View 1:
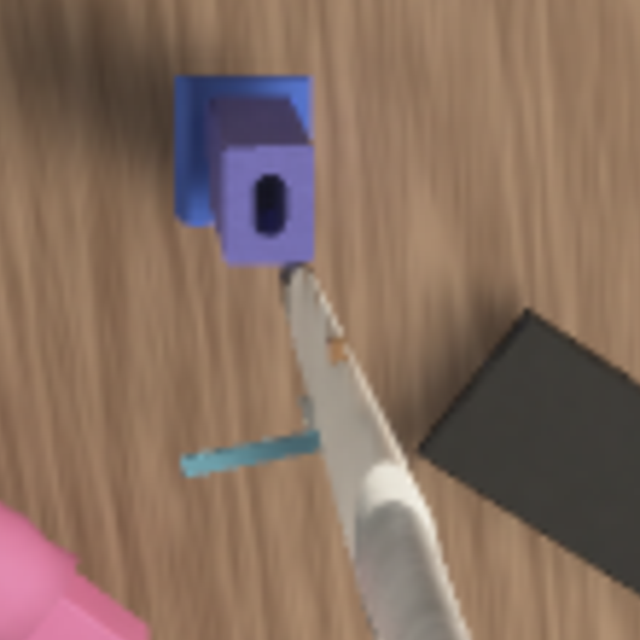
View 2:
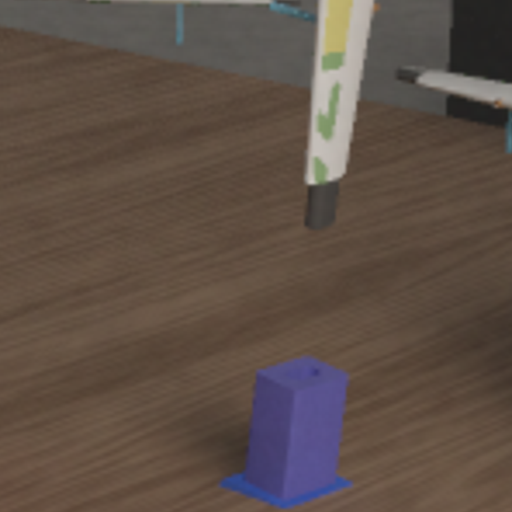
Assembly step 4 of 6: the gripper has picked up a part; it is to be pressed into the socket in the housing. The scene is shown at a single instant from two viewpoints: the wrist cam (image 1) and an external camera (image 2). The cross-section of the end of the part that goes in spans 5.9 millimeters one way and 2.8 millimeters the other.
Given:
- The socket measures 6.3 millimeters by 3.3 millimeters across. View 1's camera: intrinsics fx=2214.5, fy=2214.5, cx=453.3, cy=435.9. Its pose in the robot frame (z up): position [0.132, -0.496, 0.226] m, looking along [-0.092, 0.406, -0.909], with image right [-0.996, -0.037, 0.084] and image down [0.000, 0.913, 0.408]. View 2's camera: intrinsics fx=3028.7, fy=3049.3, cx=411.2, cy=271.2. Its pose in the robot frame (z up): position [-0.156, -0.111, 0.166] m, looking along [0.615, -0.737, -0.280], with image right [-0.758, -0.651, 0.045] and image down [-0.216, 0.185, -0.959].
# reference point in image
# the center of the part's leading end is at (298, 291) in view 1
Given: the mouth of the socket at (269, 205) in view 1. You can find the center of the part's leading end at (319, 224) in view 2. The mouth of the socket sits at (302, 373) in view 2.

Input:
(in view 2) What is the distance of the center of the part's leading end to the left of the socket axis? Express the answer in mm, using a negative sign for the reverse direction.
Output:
0.2

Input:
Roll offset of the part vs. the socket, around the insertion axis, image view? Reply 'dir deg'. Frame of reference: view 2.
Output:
ccw 9.6

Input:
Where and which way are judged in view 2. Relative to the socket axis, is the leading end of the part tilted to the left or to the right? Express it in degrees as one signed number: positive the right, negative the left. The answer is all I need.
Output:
0.0

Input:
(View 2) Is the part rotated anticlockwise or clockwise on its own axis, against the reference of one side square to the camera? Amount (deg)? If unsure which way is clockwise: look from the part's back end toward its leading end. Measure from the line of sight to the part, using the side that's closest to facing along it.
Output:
Unclear from this view: probably between 45.0° clockwise and 5.0° clockwise. I'd look again from closer, or from another side.

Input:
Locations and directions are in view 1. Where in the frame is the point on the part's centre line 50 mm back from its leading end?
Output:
(394, 556)

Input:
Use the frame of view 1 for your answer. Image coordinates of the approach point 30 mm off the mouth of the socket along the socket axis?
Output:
(310, 318)

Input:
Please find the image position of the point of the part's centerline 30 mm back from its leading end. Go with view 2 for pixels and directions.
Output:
(343, 26)

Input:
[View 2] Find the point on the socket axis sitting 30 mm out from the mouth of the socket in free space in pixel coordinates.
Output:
(325, 182)

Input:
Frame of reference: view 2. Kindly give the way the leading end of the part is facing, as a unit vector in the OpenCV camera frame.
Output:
[-0.12, 0.93, 0.34]

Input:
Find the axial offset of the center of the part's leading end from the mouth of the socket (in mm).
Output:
23.4 mm

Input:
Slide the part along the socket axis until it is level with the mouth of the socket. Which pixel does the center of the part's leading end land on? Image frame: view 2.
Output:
(301, 372)

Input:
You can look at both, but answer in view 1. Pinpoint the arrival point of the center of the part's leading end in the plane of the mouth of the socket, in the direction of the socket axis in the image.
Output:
(267, 206)
